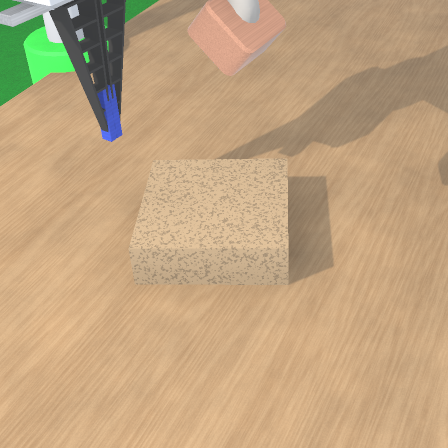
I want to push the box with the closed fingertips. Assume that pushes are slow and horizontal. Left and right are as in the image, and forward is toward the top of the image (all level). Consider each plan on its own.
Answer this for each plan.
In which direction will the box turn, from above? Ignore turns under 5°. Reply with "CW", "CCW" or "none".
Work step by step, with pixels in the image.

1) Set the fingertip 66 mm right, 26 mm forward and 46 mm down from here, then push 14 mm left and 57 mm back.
Center of mass: (215, 217)
Path: (215, 169) to (194, 216)
Looking along the push, its line passes 17 mm right of the center of mass.
Pushing on the right turns it counterclockwise.
Answer: CCW

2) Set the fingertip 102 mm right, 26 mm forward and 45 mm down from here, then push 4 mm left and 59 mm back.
Center of mass: (215, 217)
Path: (263, 166) to (261, 213)
Looking along the push, its line passes 30 mm left of the center of mass.
Pushing on the left turns it clockwise.
Answer: CW

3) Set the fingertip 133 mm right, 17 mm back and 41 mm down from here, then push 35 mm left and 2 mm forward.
Center of mass: (215, 217)
Path: (312, 192) to (261, 192)
Looking along the push, its line passes 30 mm right of the center of mass.
Pushing on the right turns it counterclockwise.
Answer: CCW

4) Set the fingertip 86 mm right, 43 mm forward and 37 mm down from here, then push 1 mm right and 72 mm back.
Center of mass: (215, 217)
Path: (241, 145) to (244, 200)
Looking along the push, its line passes 20 mm left of the center of mass.
Pushing on the left turns it clockwise.
Answer: CW

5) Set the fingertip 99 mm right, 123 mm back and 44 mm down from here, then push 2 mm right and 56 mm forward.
Center of mass: (215, 217)
Path: (271, 305) to (269, 243)
Looking along the push, its line passes 35 mm right of the center of mass.
Pushing on the right turns it counterclockwise.
Answer: CCW

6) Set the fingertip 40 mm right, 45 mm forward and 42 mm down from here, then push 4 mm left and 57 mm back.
Center of mass: (215, 217)
Path: (181, 152) to (171, 195)
Looking along the push, its line passes 33 mm right of the center of mass.
Pushing on the right turns it counterclockwise.
Answer: CCW

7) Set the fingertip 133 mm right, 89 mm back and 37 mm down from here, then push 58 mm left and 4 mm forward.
Center of mass: (215, 217)
Path: (325, 255) to (228, 255)
Looking along the push, its line passes 42 mm left of the center of mass.
Pushing on the left turns it clockwise.
Answer: CW

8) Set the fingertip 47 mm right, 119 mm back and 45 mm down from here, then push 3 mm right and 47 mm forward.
Center of mass: (215, 217)
Path: (179, 305) to (188, 252)
Looking along the push, its line passes 15 mm left of the center of mass.
Pushing on the left turns it clockwise.
Answer: CW
